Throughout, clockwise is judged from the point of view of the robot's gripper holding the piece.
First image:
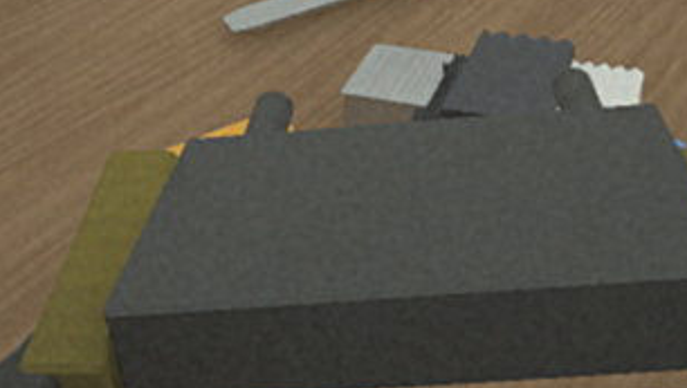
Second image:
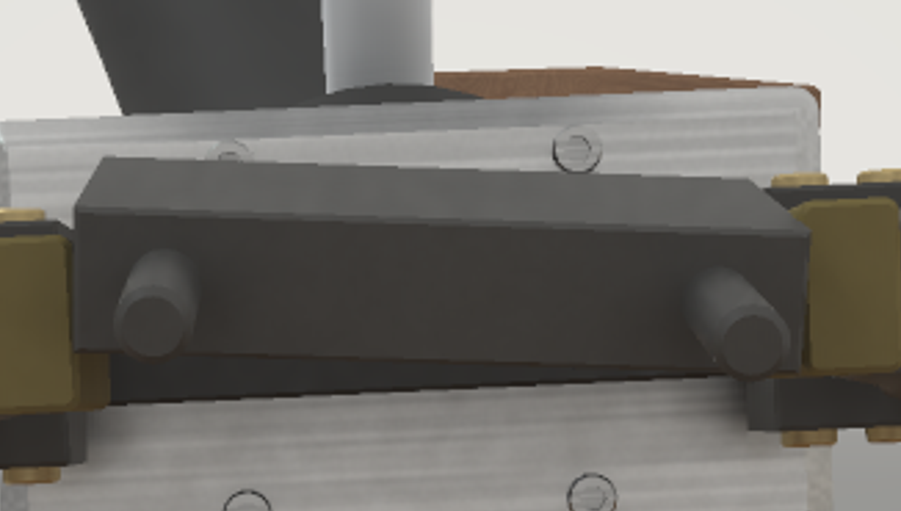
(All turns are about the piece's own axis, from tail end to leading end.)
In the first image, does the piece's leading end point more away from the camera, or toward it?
away
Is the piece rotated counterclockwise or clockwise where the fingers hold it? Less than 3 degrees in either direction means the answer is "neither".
counterclockwise
